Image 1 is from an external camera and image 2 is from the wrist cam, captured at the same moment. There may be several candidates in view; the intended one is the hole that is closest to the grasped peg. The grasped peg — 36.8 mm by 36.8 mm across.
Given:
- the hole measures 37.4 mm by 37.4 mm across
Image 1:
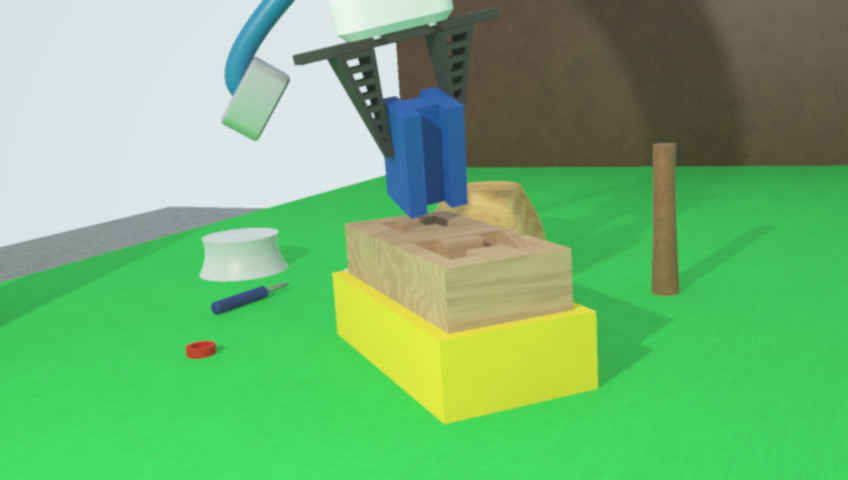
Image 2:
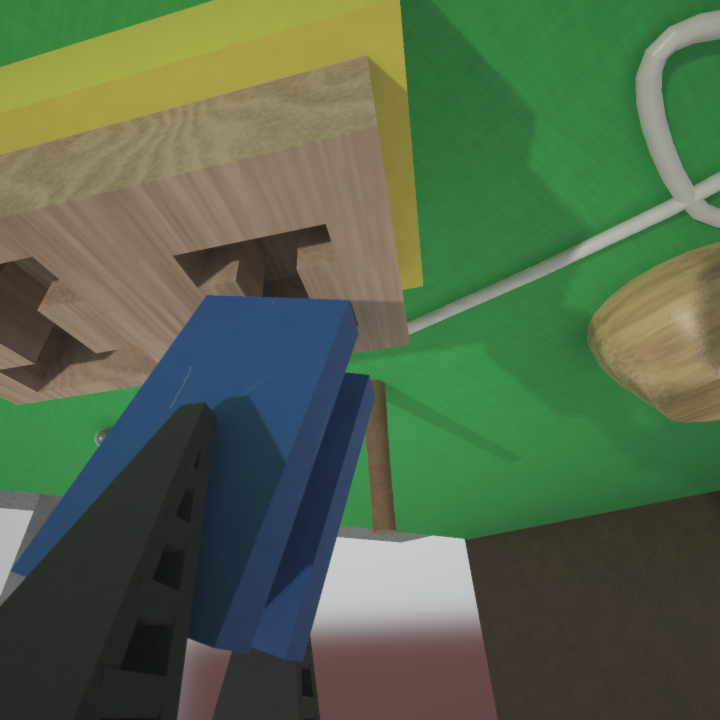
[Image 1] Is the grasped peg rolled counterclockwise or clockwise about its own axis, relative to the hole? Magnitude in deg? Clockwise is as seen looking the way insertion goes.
0°
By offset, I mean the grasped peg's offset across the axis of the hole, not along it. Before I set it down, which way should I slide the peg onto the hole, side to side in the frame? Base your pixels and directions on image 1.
Left
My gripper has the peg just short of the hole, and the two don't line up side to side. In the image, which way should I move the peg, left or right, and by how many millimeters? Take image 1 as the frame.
Left, 5.6 mm
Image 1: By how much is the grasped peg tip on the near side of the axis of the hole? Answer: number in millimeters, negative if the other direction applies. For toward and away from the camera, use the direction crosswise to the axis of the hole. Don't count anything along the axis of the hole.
-6.4
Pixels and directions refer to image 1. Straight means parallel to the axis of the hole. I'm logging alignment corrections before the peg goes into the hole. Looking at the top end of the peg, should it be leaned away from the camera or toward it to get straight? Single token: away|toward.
away
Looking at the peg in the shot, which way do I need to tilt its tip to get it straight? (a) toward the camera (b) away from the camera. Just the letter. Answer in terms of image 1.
a
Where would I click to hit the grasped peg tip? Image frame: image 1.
[427, 199]
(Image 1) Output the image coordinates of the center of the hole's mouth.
[419, 223]
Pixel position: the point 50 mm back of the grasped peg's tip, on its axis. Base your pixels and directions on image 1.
[421, 121]
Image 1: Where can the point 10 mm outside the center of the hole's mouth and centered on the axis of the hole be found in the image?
[418, 207]
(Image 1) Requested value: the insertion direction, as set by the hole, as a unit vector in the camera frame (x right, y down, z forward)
[0.06, 0.98, 0.19]
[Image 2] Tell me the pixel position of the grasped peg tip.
[297, 350]
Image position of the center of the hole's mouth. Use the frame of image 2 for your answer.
[276, 295]
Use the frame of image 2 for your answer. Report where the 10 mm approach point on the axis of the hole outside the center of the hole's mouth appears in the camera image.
[274, 324]
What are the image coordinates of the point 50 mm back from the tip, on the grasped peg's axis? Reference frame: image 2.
[207, 549]
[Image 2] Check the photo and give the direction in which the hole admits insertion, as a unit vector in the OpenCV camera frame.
[-0.04, -0.84, 0.55]
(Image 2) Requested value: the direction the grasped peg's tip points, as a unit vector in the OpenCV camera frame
[0.26, -0.77, 0.58]
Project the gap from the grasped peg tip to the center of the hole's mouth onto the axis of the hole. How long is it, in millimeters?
13.4 mm
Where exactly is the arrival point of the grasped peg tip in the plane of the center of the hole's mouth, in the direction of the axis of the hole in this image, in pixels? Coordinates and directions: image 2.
[299, 311]
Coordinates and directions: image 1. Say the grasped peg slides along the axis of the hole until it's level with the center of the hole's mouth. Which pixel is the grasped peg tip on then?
[428, 221]
